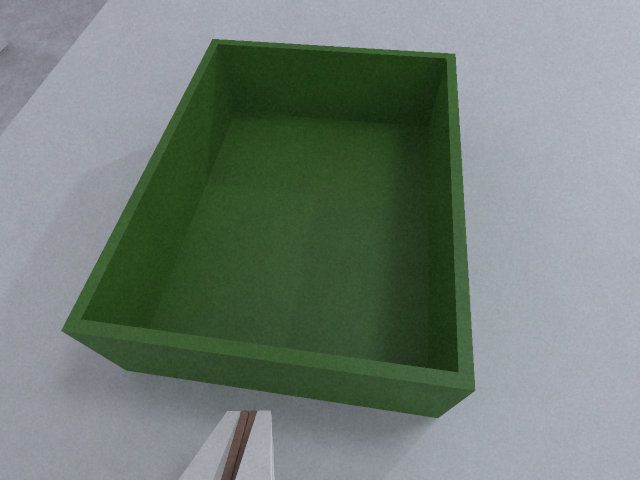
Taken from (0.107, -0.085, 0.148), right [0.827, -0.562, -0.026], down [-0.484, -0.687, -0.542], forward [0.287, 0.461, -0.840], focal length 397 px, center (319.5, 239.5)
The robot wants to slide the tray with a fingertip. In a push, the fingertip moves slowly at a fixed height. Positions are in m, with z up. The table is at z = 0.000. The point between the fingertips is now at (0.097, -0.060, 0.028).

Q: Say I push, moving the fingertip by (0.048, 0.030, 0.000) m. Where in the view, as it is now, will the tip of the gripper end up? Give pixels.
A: (332, 268)

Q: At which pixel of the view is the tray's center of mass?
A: (307, 206)

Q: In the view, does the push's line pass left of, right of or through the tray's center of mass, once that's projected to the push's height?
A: Right of it

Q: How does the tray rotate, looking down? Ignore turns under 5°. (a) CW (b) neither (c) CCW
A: c

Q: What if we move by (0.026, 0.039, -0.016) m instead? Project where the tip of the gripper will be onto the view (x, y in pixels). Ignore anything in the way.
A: (269, 301)

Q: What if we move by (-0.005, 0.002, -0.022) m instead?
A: (246, 445)
